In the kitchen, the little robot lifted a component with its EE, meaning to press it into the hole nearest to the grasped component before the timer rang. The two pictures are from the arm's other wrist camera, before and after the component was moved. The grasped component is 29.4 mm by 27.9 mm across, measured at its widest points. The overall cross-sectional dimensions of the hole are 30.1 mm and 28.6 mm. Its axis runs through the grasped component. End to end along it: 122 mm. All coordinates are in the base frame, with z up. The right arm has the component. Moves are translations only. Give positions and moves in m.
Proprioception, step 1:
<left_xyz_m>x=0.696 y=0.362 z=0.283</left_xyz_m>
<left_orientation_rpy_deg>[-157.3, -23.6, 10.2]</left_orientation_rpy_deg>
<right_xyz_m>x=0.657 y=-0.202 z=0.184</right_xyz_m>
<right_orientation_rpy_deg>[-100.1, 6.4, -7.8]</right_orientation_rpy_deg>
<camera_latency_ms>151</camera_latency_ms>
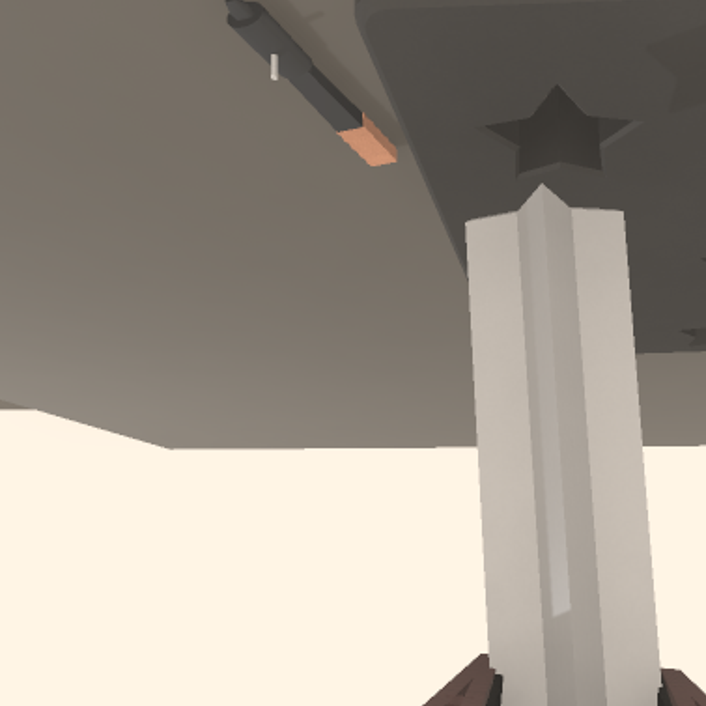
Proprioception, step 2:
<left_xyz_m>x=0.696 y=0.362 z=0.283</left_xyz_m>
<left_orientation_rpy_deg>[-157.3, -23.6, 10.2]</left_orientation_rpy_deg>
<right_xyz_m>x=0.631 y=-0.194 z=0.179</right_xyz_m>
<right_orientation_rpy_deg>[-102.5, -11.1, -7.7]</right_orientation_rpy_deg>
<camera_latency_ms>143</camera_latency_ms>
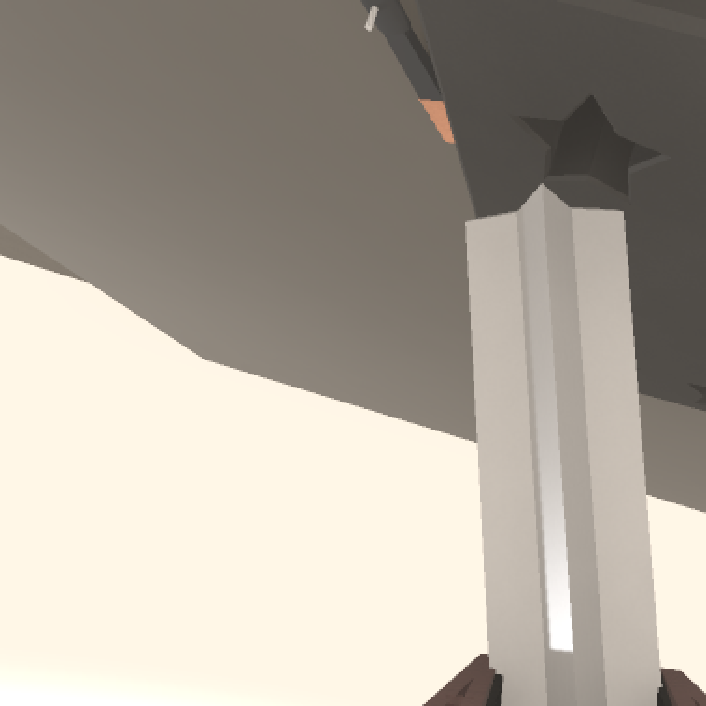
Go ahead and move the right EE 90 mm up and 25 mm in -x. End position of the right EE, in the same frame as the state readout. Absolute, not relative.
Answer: x=0.606 y=-0.194 z=0.269

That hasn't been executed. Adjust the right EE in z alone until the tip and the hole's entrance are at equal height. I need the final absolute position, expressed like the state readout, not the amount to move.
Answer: x=0.631 y=-0.194 z=0.159

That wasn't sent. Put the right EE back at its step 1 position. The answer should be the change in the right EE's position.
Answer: x=0.026 y=-0.008 z=0.005
